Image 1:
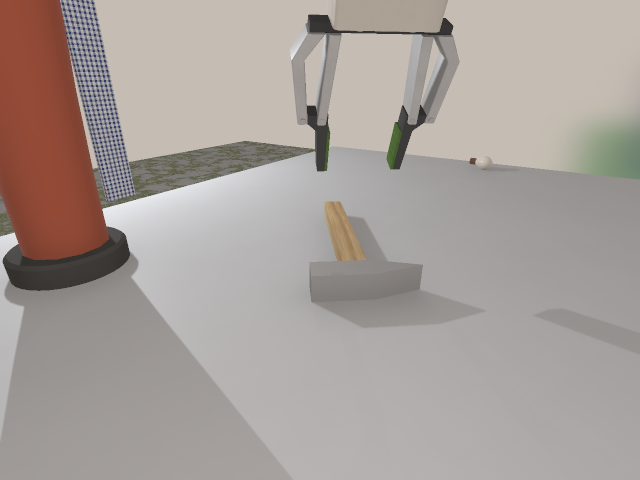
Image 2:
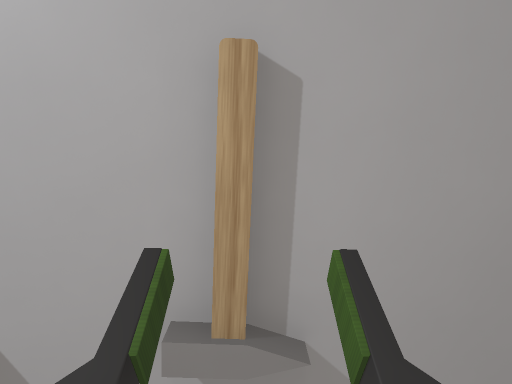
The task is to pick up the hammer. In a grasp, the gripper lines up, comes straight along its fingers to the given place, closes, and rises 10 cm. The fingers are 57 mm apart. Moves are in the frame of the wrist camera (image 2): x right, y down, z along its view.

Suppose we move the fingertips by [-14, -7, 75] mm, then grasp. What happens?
It's held firmly, and lifts cleanly.

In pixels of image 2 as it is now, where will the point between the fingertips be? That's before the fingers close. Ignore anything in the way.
[229, 224]
